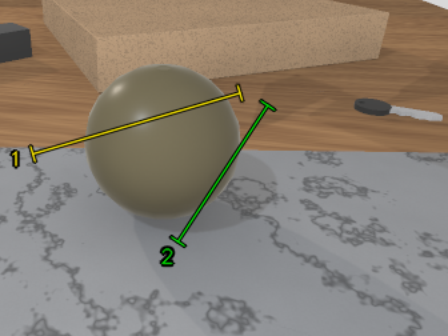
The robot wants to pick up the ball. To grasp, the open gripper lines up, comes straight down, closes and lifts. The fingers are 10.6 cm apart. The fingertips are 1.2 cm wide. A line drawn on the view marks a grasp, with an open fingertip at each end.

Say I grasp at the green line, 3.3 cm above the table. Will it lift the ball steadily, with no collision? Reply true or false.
false
